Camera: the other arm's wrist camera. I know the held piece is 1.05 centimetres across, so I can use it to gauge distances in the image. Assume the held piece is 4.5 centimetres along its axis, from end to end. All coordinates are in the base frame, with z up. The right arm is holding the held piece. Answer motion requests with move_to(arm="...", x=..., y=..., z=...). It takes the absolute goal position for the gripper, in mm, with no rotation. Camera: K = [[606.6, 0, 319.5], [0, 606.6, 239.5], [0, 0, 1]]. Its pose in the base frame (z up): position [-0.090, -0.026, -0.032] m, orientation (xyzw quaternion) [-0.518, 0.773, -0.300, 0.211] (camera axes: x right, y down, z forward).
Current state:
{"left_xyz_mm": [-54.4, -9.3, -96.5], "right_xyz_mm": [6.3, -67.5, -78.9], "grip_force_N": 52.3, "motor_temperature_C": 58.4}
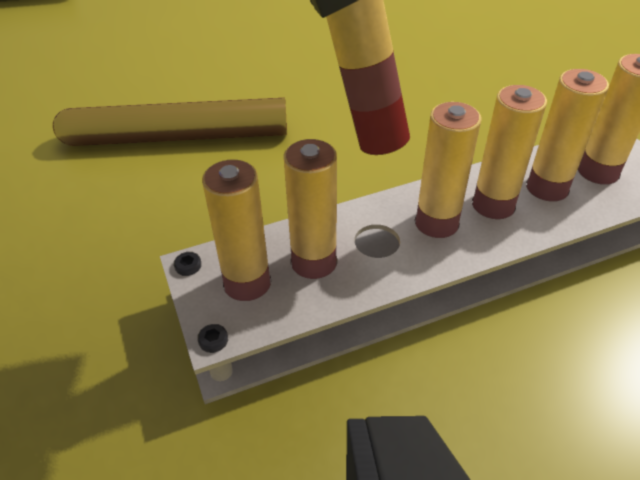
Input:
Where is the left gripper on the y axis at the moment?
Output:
-9.3 mm
